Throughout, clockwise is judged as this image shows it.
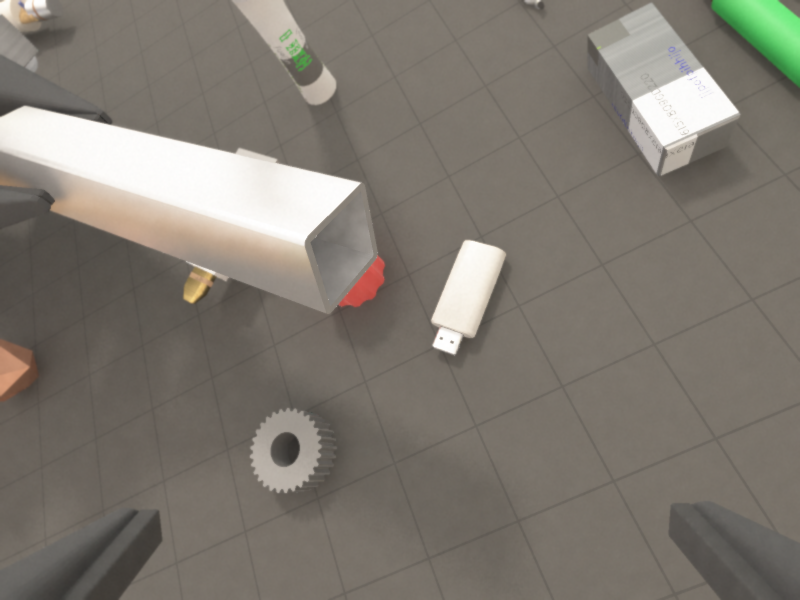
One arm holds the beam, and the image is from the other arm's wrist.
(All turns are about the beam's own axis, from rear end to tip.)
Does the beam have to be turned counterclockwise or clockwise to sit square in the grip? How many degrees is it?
Counterclockwise, 17 degrees
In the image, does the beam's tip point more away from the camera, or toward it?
Toward
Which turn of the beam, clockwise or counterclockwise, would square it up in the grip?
Counterclockwise
